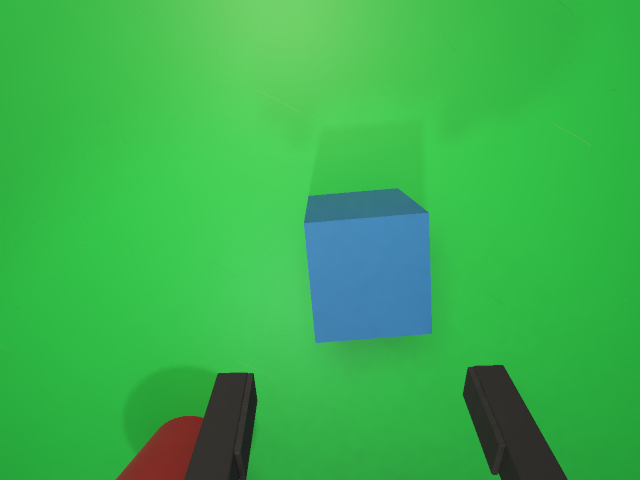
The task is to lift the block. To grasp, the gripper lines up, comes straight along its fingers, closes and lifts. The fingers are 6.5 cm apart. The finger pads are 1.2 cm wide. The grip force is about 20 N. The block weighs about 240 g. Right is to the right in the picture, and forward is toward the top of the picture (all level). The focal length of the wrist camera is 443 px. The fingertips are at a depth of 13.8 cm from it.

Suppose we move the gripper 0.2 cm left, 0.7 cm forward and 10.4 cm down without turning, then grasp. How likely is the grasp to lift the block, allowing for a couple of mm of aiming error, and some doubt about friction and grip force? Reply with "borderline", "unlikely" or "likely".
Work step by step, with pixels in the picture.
Open fingertips: (278, 265) and (399, 261)
Their height above the table: 4.8 cm
Way in: a finger hits the block at (431, 312).
Answer: unlikely

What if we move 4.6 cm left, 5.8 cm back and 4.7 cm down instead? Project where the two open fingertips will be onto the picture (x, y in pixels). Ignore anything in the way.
(172, 441) and (317, 437)

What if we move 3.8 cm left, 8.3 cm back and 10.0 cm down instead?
(219, 416) and (331, 413)

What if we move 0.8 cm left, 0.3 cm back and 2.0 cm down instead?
(241, 362) and (423, 357)

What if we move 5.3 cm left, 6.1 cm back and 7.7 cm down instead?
(178, 406) and (304, 402)

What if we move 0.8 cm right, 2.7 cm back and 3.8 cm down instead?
(290, 392) and (449, 387)

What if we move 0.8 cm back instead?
(256, 408) and (462, 402)
